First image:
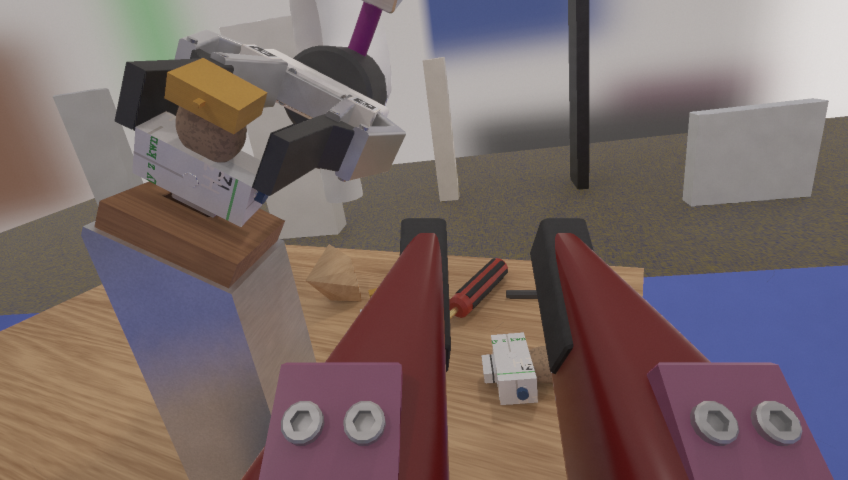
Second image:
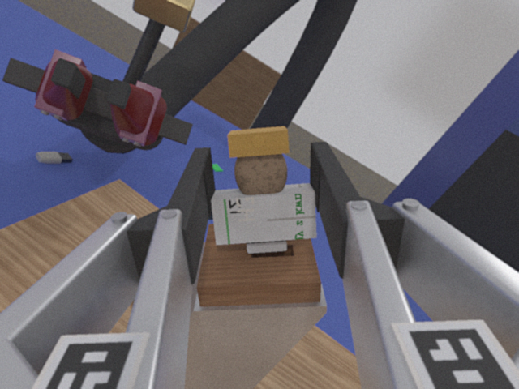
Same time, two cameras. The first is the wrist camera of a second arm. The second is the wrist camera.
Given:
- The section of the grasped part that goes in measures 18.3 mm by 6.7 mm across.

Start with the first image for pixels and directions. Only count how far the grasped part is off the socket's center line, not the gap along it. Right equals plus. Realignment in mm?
-2 mm

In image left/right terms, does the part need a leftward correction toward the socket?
Yes

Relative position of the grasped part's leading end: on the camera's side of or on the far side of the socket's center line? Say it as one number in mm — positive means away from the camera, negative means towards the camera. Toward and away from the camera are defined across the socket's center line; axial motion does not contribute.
-1

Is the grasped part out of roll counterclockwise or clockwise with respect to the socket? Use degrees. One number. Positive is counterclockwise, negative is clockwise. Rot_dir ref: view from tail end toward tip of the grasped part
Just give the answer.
0

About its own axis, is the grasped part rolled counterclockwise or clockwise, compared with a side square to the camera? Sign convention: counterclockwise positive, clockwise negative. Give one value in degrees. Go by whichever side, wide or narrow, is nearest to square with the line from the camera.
-26

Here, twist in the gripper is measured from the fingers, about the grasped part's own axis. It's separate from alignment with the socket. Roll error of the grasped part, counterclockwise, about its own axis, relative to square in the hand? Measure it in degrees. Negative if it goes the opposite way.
0

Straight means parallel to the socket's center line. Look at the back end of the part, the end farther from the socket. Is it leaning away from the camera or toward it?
Toward it

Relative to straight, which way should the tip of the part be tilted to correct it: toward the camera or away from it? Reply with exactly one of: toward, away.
toward

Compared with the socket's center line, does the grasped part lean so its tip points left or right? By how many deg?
Right, 4°
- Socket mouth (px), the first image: [191, 203]
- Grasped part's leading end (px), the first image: [197, 203]
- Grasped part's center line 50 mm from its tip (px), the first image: [217, 97]
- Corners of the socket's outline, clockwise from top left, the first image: [163, 195], [174, 190], [218, 211], [208, 217]
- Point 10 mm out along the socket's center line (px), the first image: [197, 182]
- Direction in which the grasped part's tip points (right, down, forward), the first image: [-0.43, 0.69, 0.58]
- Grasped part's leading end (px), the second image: [267, 249]
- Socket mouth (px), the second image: [272, 251]
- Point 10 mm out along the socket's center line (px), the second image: [271, 233]
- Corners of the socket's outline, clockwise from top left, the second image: [251, 246], [292, 245], [293, 255], [251, 257]
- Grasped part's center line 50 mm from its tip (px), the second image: [258, 143]
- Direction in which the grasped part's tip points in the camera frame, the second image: [0.08, 0.97, 0.25]
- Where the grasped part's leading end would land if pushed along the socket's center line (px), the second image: [267, 251]
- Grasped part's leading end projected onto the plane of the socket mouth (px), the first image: [196, 206]
